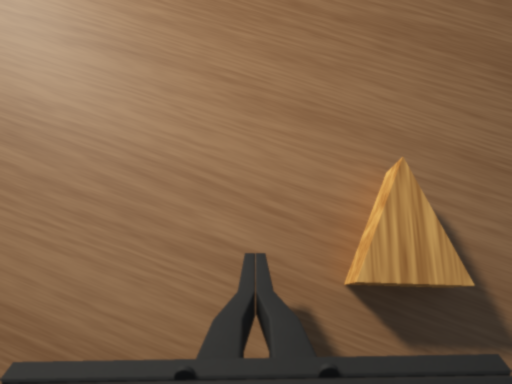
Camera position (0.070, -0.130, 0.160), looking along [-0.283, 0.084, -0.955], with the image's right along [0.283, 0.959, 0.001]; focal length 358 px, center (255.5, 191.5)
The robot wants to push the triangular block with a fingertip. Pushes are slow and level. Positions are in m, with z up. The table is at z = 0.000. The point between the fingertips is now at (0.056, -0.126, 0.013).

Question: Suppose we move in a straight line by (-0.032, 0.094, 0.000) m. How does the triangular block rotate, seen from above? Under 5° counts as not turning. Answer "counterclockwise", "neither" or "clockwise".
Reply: clockwise

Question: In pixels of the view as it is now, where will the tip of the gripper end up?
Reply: (434, 136)

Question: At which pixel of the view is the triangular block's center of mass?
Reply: (401, 242)

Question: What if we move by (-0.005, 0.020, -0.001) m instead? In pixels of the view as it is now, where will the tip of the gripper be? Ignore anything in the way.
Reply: (298, 238)

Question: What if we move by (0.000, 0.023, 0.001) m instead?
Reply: (308, 248)
